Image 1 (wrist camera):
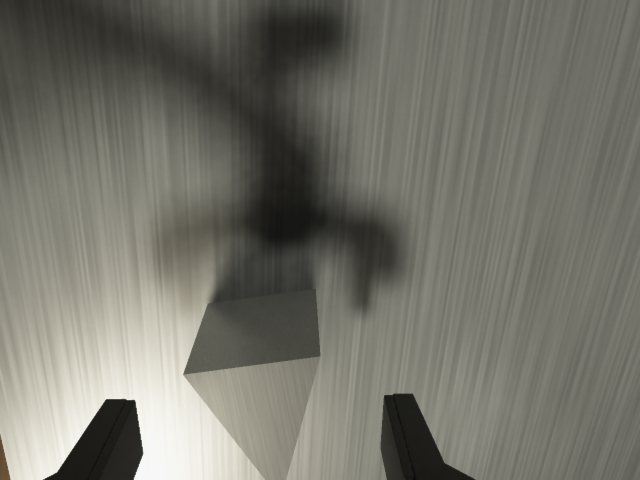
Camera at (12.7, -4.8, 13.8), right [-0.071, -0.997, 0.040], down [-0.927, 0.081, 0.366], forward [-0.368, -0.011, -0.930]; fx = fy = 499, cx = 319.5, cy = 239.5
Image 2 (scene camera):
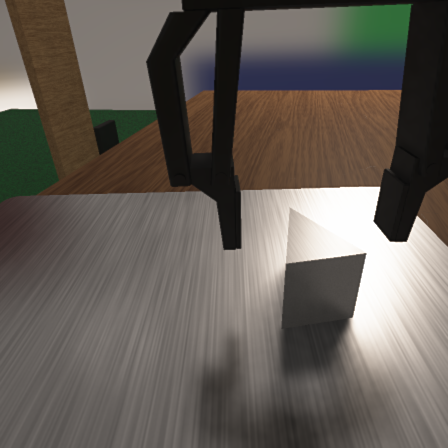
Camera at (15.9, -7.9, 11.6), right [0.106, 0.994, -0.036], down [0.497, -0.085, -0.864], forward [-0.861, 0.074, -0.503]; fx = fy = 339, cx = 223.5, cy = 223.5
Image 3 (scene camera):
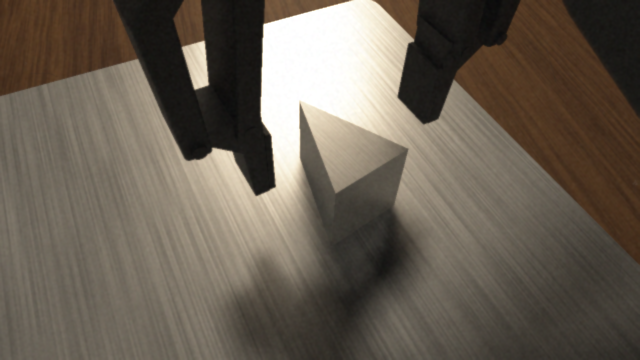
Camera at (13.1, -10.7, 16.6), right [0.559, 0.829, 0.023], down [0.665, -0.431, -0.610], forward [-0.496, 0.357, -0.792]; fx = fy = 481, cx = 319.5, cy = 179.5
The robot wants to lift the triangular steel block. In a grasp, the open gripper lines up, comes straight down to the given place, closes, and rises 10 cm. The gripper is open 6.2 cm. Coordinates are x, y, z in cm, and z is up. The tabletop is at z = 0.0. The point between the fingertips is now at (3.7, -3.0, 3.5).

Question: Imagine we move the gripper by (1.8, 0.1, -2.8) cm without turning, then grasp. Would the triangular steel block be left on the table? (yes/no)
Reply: no

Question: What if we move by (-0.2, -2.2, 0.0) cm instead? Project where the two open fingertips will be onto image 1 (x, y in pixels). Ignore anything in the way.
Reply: (229, 424) and (467, 419)

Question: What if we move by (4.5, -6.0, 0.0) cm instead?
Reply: (366, 244) and (637, 242)
